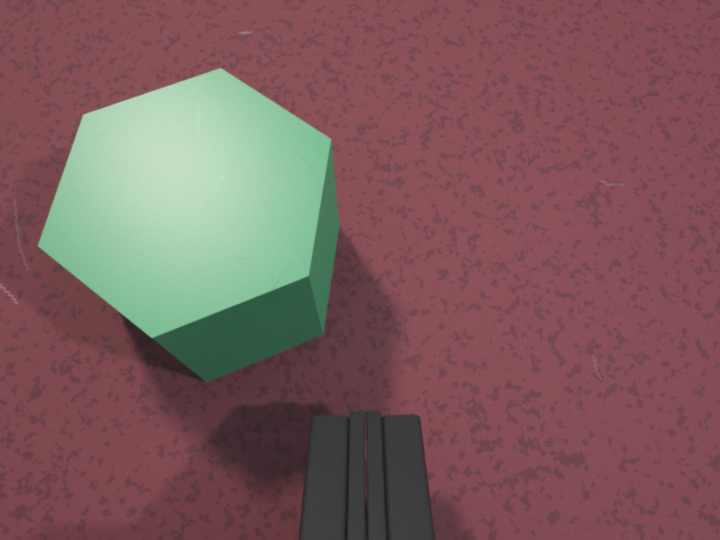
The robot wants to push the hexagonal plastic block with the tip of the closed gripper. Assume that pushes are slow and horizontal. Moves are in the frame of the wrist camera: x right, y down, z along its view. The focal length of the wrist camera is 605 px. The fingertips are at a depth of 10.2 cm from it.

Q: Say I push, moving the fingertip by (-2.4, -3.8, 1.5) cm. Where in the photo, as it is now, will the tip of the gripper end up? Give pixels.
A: (242, 237)

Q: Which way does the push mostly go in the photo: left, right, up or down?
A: up

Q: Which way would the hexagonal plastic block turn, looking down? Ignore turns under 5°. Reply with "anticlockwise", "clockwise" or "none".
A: anticlockwise
